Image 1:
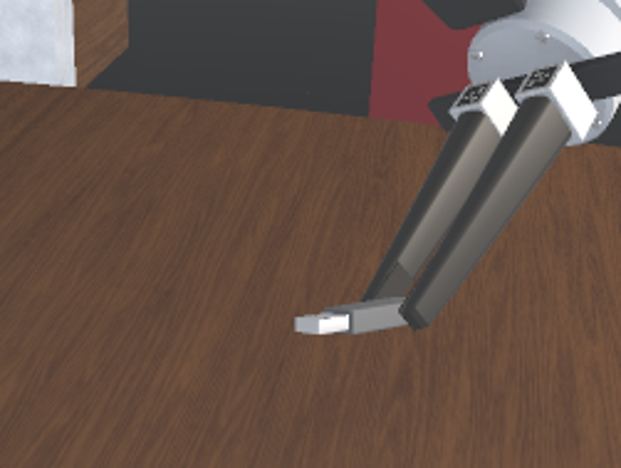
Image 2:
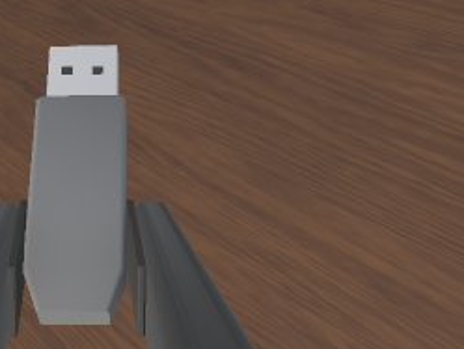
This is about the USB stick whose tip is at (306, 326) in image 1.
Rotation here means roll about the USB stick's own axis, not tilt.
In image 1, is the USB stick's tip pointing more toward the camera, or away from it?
Toward
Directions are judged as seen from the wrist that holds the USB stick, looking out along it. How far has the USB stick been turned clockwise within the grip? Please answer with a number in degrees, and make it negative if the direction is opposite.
-5
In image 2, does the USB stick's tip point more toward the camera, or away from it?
Away
